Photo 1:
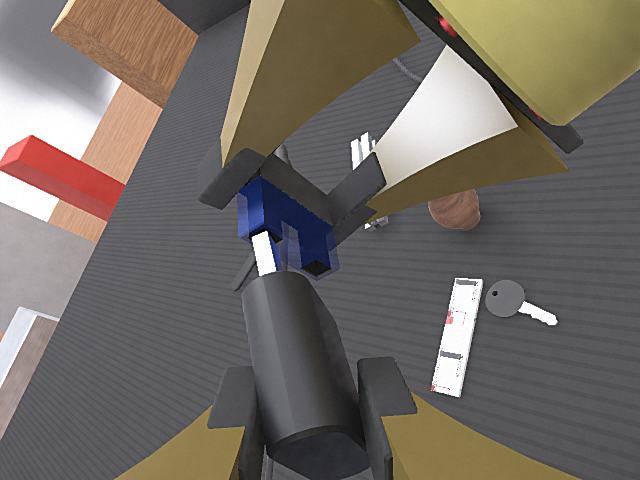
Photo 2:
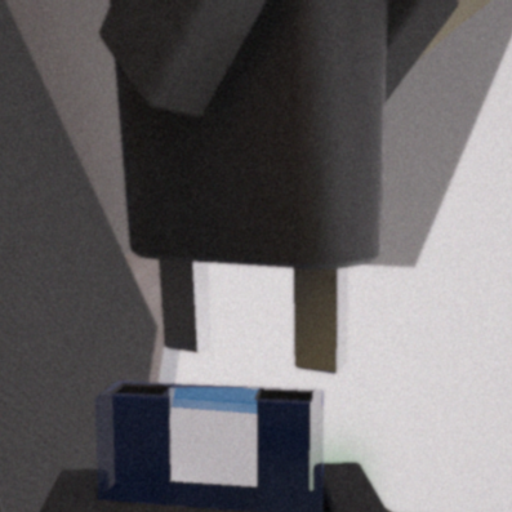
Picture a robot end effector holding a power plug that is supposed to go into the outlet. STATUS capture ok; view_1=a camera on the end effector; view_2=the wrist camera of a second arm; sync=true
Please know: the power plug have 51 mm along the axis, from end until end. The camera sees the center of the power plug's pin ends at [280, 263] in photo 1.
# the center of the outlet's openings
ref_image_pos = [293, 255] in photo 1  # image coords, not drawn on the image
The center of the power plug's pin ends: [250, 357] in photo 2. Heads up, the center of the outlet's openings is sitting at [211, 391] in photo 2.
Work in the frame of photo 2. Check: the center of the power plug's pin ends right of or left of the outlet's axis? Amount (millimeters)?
Right, 6 mm

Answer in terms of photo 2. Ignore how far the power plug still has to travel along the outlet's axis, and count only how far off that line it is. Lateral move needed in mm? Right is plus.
-6 mm

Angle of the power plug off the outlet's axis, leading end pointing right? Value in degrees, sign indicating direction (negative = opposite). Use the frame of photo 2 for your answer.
+2

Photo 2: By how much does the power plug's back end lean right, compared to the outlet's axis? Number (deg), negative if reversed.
-2

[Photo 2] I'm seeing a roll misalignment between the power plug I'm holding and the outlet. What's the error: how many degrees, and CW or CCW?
20° CW

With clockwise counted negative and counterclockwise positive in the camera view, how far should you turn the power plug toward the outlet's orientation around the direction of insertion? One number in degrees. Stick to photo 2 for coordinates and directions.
+20°

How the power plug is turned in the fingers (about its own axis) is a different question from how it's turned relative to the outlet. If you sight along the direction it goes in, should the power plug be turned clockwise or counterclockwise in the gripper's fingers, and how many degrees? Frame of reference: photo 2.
Clockwise, 18 degrees

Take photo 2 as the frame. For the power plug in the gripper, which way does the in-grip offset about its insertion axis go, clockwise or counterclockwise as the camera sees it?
counterclockwise

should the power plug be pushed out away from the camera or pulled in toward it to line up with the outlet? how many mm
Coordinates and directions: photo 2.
pushed out away from the camera, 1 mm

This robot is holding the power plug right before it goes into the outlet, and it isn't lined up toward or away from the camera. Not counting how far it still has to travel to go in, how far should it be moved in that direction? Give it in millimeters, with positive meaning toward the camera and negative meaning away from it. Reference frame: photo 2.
-1 mm

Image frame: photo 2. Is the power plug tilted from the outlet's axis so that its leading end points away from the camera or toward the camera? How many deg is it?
Away, 8°

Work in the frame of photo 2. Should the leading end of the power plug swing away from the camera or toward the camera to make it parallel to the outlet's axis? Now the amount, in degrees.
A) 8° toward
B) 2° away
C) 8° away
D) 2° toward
A
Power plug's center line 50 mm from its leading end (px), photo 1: [327, 455]
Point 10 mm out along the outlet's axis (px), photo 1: [296, 285]
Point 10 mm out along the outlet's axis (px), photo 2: [210, 326]
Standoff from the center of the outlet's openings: 5 mm
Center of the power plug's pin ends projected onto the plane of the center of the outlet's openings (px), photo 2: [250, 393]
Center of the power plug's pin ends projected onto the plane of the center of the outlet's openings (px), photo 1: [278, 246]
